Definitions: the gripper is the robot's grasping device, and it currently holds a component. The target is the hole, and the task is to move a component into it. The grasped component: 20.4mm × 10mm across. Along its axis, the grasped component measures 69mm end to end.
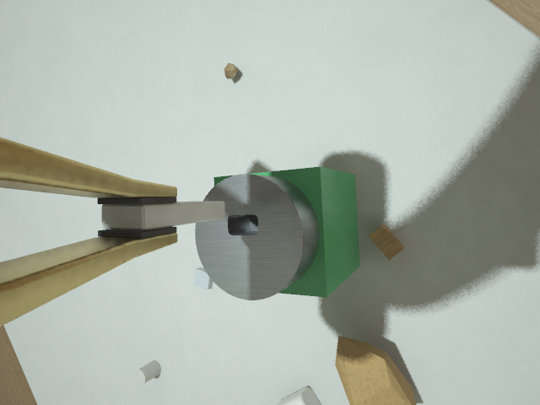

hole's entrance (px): (242, 225)
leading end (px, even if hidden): (209, 209)
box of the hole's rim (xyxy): [227, 214, 258, 235]
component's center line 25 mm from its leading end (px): (185, 211)
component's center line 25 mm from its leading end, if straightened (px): (179, 212)
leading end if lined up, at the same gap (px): (213, 229)
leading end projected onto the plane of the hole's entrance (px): (239, 207)
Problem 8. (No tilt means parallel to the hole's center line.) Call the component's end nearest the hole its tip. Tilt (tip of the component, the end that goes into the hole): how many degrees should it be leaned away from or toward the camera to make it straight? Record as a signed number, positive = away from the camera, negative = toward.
-9.2°
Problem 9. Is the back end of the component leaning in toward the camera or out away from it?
toward
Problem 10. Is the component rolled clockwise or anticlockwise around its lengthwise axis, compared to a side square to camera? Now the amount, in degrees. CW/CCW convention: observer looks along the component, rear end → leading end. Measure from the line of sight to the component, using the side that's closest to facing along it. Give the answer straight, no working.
4.8 degrees clockwise
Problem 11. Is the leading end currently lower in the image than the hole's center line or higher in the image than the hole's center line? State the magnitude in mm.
11.8 mm higher
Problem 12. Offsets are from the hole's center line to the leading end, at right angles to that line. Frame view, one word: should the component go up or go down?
down
